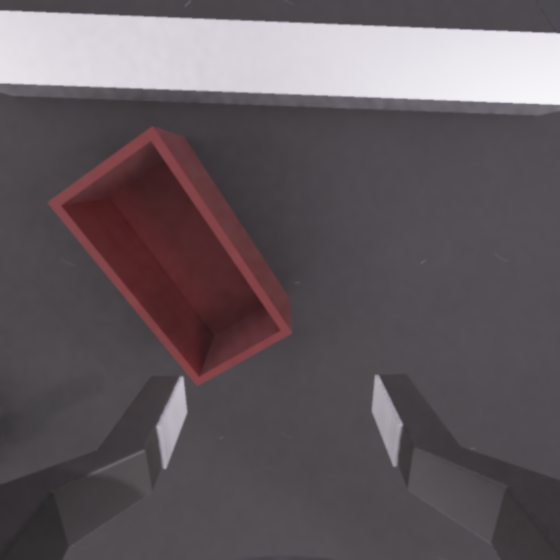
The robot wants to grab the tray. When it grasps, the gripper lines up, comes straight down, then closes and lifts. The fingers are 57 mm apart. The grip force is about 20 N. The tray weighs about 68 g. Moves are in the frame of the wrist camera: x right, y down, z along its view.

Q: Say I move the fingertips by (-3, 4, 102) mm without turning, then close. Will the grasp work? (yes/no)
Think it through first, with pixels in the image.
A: Open fingertips: (227, 344) and (322, 344)
Their height above the table: 15 mm
Way in: a finger hits the tray at (217, 366).
Answer: no

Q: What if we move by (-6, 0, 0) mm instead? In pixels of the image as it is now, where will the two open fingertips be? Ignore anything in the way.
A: (165, 394) and (353, 392)

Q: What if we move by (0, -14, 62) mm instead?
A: (221, 323) and (338, 322)

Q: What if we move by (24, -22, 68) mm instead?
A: (269, 304) and (382, 303)

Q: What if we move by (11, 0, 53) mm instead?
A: (240, 355) and (364, 354)
